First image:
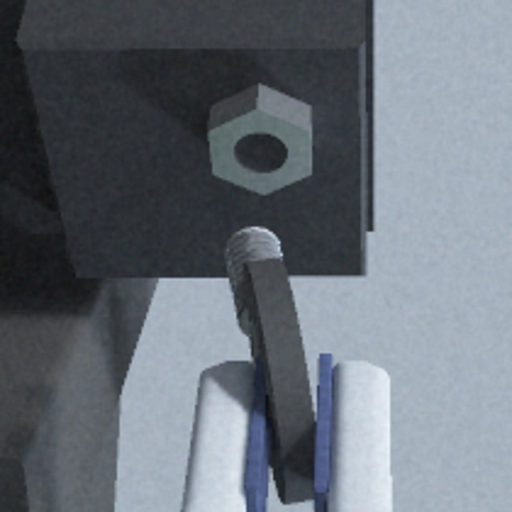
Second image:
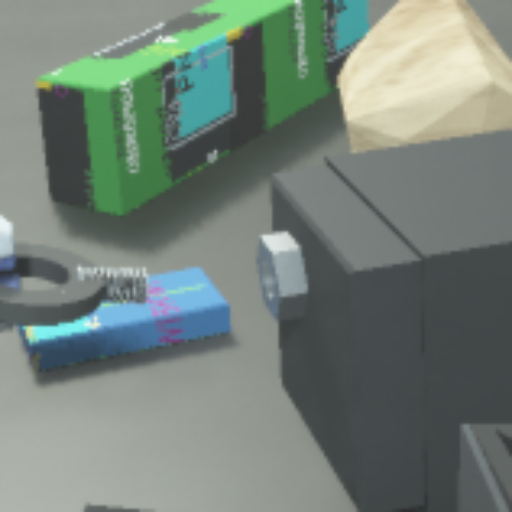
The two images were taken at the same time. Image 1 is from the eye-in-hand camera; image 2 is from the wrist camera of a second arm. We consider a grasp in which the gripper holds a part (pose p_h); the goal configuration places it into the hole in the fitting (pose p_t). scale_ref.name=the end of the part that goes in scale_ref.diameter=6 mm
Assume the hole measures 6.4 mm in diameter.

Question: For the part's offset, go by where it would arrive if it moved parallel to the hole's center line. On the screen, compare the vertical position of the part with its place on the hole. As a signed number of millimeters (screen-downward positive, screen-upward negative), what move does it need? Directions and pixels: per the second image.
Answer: +1.9 mm

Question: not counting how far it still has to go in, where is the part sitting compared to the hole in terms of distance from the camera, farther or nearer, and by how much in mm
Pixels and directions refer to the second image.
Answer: farther, 3.6 mm

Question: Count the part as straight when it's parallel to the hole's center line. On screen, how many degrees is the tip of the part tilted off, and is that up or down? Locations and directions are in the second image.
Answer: 11°, down

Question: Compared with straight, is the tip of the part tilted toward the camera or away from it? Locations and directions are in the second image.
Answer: The tip is tilted 4° away from the camera.

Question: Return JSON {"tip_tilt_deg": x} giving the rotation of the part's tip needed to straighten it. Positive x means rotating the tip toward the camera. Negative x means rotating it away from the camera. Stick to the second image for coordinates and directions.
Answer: {"tip_tilt_deg": 4}

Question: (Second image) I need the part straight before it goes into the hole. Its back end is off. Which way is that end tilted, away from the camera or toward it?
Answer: Toward the camera.
